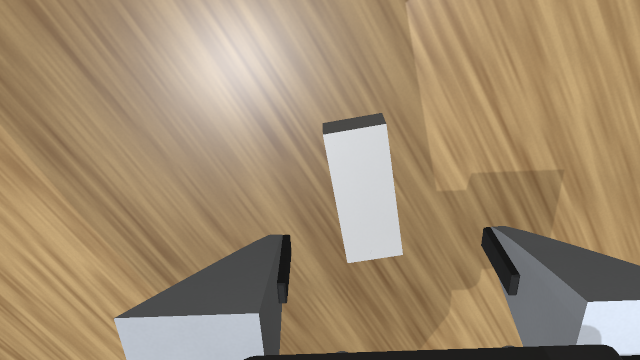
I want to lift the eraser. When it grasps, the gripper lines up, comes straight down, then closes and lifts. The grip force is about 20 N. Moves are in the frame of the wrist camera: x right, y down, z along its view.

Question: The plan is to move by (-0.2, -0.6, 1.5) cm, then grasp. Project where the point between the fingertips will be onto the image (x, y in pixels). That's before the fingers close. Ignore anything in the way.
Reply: (374, 217)

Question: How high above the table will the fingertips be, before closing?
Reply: 1.4 cm

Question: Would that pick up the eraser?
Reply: No.
